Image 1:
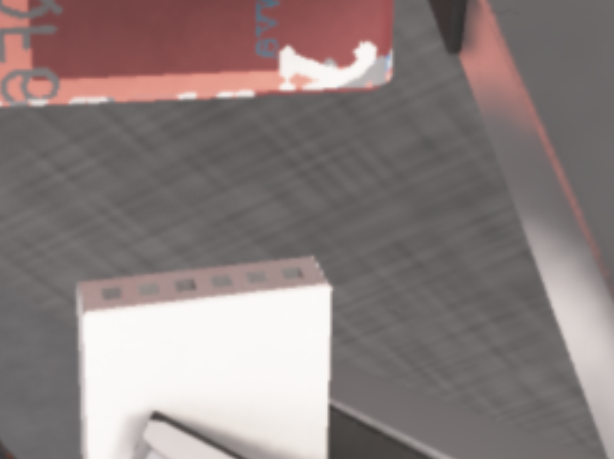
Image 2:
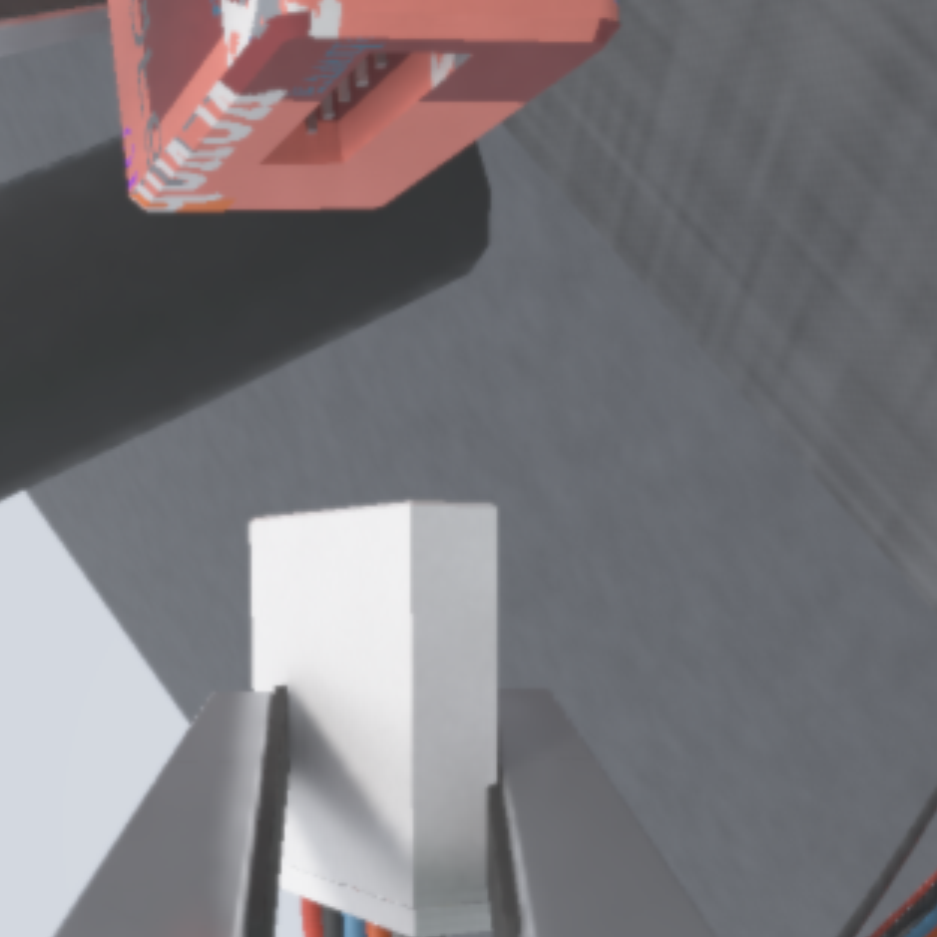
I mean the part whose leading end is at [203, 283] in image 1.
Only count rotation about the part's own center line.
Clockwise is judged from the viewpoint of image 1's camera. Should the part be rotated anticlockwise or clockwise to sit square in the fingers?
clockwise

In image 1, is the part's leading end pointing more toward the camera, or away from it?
toward

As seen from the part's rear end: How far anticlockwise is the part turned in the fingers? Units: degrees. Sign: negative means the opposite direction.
-26
